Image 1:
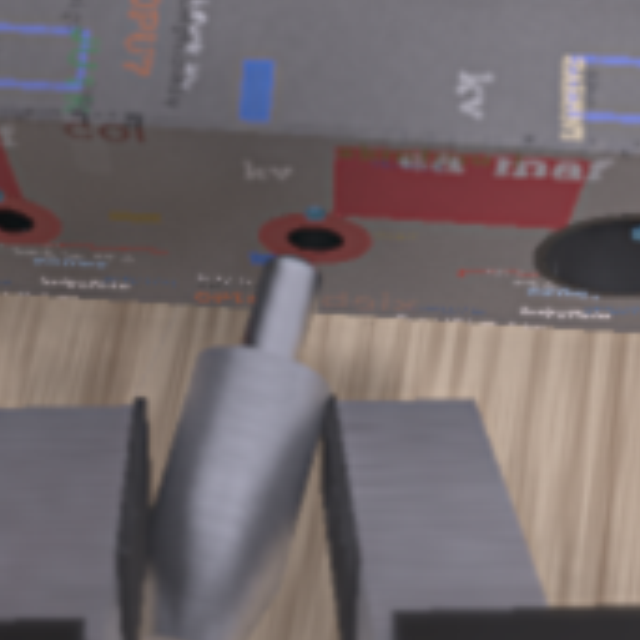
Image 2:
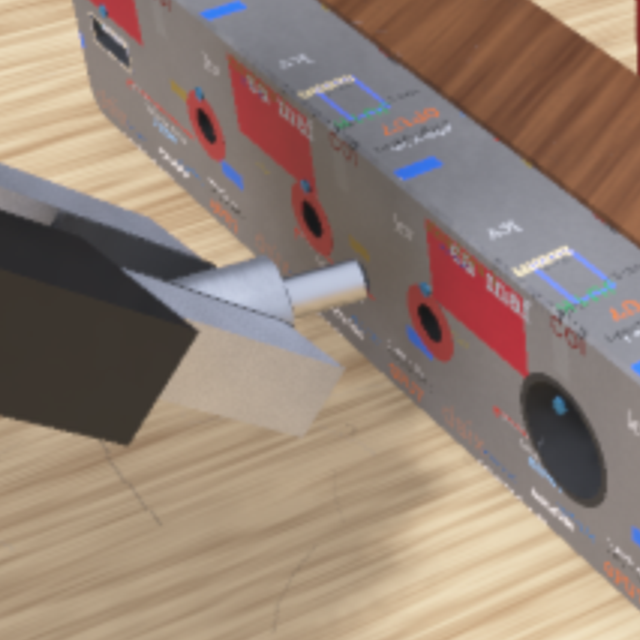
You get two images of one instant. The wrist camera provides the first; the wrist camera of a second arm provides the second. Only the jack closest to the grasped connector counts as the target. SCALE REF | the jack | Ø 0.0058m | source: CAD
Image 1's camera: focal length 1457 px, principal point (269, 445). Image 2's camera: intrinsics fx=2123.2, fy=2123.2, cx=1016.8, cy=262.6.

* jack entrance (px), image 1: (315, 239)
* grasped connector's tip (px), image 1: (295, 264)
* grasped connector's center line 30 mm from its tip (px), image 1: (205, 584)
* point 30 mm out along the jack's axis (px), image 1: (292, 536)
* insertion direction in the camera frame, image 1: [0.08, -0.95, 0.31]
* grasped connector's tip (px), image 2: (364, 277)
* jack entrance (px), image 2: (430, 323)
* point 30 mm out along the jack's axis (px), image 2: (219, 415)
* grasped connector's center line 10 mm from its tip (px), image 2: (286, 299)
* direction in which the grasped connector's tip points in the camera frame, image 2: [0.82, -0.27, 0.50]
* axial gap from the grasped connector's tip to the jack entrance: 7.8 mm
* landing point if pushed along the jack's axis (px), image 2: (417, 254)
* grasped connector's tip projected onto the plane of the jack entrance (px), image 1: (301, 186)
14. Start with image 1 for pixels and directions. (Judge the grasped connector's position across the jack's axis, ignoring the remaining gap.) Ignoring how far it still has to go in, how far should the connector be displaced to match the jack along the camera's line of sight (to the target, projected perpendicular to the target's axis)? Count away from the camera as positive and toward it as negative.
+10.5 mm
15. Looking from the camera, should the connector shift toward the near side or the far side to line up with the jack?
Far side
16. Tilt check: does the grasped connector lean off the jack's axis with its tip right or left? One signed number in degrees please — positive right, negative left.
10
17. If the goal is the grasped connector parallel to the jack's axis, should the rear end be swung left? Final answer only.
no
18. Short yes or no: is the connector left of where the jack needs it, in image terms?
Yes
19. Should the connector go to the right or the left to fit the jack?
It should go to the right.
